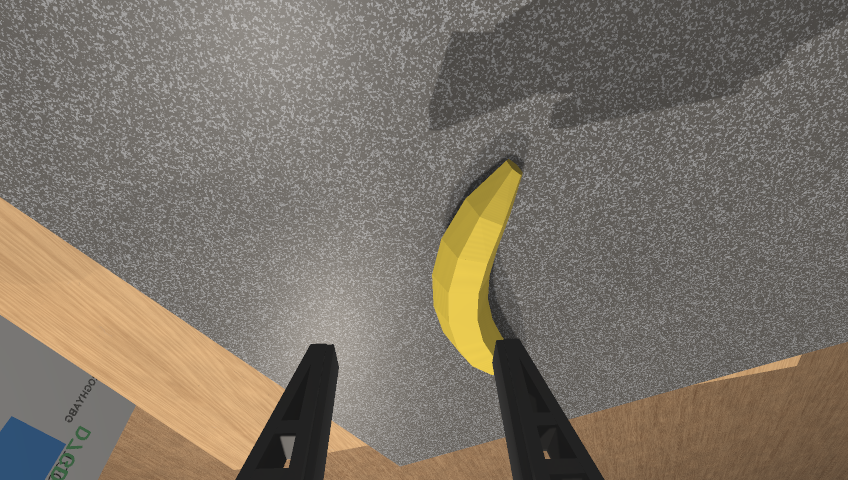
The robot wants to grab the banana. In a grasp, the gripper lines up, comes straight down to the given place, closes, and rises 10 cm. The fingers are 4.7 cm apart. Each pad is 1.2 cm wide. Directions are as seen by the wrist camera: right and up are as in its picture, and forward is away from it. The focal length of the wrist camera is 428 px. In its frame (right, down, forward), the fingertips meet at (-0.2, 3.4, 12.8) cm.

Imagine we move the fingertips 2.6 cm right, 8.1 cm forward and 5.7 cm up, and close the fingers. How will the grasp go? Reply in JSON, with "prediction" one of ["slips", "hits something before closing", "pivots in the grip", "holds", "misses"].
{"prediction": "slips"}

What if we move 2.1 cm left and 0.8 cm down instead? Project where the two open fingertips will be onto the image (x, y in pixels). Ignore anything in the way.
(267, 382) and (424, 378)

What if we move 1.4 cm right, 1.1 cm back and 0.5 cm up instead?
(379, 347) and (550, 342)
